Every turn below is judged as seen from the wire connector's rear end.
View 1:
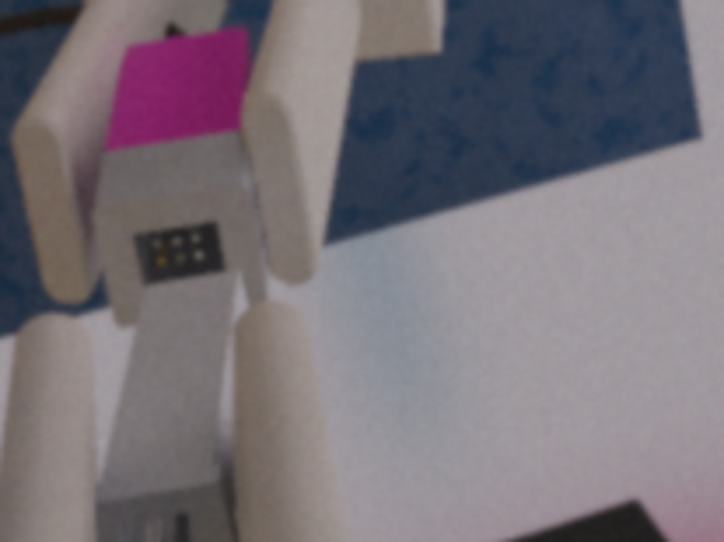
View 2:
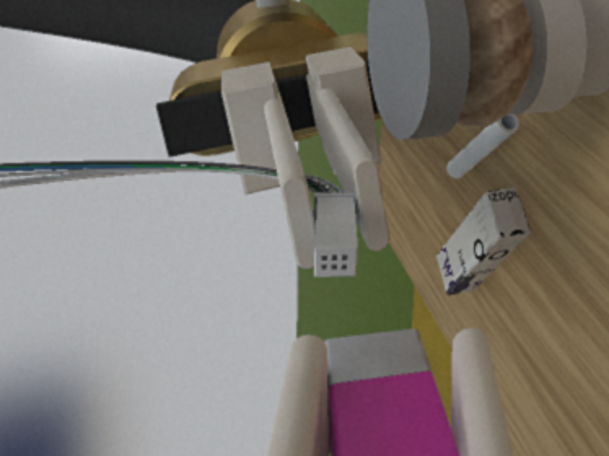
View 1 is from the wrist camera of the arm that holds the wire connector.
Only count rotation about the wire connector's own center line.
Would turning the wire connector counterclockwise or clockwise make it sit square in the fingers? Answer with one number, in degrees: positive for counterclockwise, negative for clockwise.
-12
